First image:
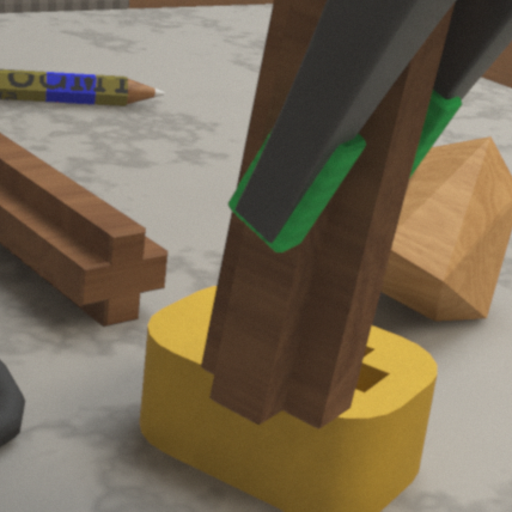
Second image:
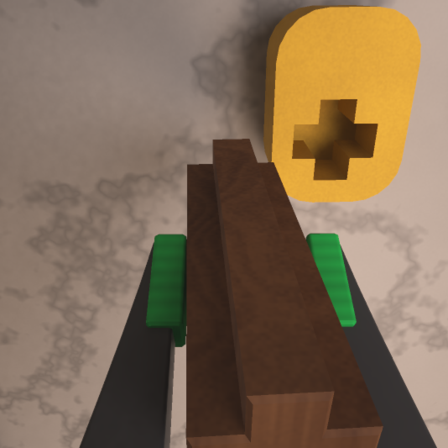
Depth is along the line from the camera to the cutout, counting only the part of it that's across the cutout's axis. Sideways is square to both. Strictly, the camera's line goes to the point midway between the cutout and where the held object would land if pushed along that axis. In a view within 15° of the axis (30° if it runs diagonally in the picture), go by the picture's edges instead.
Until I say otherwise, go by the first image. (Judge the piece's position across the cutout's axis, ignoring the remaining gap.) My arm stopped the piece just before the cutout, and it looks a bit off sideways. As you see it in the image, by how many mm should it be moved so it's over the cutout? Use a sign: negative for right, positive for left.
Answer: -6.9 mm
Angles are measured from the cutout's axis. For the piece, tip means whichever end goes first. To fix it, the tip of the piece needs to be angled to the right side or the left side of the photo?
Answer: It needs to be angled to the right side.
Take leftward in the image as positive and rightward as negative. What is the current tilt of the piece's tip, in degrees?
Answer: 5°
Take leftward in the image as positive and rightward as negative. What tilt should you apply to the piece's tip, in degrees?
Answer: -5°
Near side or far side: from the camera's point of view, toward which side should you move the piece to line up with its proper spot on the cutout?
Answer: Far side
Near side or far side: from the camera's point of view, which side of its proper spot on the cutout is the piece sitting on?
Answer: Near side
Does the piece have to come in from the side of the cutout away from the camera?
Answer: No
